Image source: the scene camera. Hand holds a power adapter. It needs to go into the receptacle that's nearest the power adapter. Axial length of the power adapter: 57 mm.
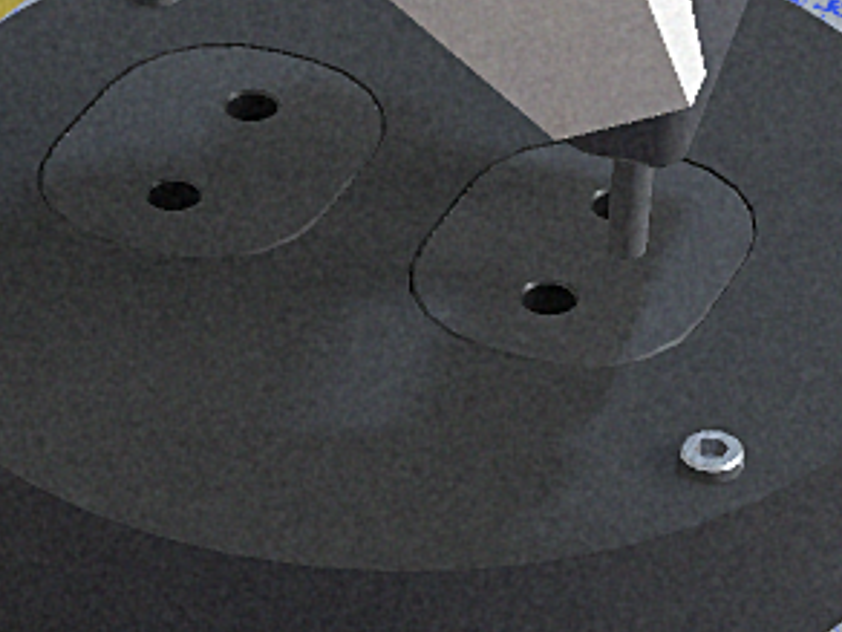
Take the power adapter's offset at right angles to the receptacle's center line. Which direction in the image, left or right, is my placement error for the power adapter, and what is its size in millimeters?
Right, 6.7 mm
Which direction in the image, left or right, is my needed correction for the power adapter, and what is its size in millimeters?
Left, 6.7 mm
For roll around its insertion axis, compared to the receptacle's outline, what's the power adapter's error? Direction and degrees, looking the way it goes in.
Counterclockwise 9°
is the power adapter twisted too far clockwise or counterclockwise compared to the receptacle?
counterclockwise
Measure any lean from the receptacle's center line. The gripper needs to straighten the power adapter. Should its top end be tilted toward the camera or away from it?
away
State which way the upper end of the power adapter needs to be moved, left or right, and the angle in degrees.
Left, 3 degrees
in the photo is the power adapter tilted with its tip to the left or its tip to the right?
left
